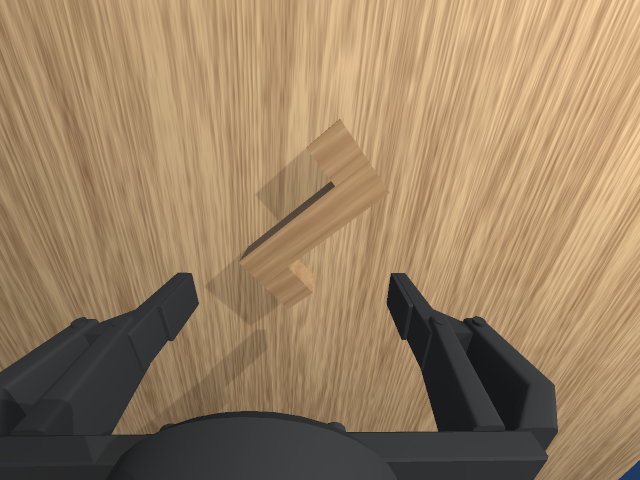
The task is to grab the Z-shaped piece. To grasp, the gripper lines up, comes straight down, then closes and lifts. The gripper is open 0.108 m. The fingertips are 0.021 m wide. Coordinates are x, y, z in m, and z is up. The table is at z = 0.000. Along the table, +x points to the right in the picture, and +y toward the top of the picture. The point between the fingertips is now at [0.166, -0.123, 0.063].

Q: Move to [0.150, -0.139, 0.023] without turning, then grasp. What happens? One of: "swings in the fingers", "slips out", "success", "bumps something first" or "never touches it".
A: success
